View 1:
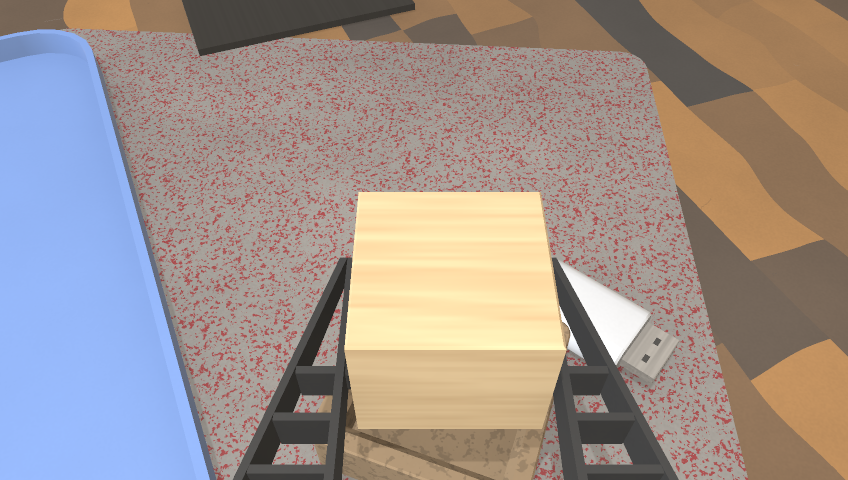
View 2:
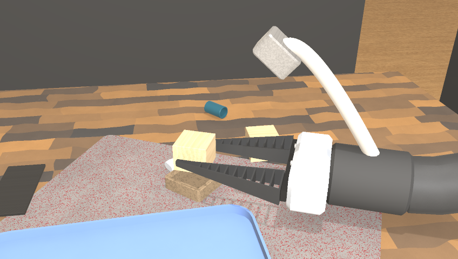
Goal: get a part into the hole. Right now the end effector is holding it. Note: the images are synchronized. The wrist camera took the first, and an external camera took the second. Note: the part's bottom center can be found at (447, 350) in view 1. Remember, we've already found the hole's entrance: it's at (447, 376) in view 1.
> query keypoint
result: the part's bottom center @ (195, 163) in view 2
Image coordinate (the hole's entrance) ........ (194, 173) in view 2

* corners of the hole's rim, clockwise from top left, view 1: (401, 292), (544, 335), (503, 478), (340, 421)
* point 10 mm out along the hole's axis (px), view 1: (448, 353)
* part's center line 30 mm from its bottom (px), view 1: (452, 262)
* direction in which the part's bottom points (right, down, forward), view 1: [0.00, 0.65, 0.76]
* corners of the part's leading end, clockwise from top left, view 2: (185, 153), (215, 157), (206, 174), (174, 169)
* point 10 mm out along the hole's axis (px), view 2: (194, 165)
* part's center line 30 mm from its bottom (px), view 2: (194, 139)
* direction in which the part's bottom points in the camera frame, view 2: [-0.01, 0.88, 0.47]
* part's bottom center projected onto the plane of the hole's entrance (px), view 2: (195, 173)
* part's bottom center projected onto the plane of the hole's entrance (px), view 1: (446, 380)
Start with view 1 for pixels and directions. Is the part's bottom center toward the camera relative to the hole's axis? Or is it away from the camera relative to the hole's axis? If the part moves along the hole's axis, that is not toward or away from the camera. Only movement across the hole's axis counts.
toward
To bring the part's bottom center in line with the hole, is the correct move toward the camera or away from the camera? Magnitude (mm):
away, 1.0 mm
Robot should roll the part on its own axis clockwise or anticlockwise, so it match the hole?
clockwise
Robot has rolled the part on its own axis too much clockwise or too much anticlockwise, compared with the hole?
anticlockwise
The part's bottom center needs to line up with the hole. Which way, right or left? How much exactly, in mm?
right, 0.2 mm
